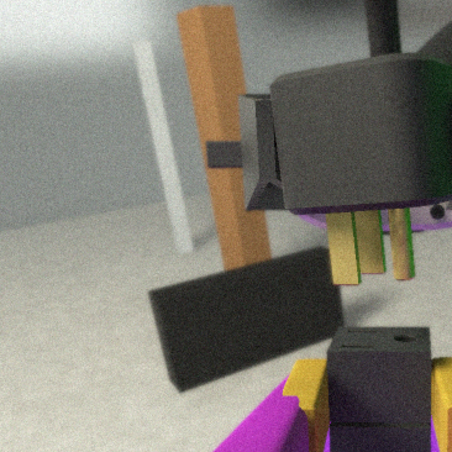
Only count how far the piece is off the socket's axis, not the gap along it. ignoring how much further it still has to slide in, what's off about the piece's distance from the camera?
it's too close
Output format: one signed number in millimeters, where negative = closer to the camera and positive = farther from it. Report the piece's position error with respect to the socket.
-7.0
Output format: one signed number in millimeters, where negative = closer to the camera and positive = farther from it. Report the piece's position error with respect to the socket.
-7.0
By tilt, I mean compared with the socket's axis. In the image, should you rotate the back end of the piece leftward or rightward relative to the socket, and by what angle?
Rightward, 5°
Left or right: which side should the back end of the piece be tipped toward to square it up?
Right
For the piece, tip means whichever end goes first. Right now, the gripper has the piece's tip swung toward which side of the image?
Right
